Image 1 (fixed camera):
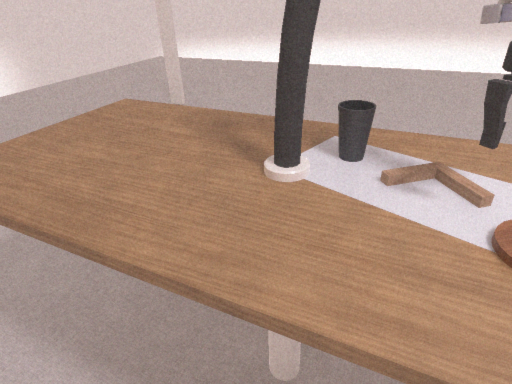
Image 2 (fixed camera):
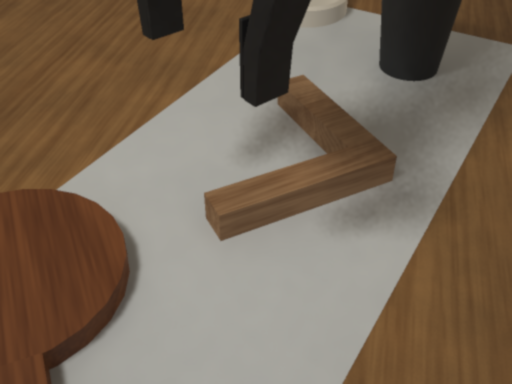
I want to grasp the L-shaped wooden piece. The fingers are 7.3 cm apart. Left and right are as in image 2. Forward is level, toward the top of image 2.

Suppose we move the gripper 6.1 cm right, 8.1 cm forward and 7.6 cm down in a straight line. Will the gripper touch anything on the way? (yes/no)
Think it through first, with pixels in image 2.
Path of the gripper's tip: (209, 60) to (311, 105)
Height above the table: 11.3 cm to 3.7 cm
Nothing is in the way.
Answer: no
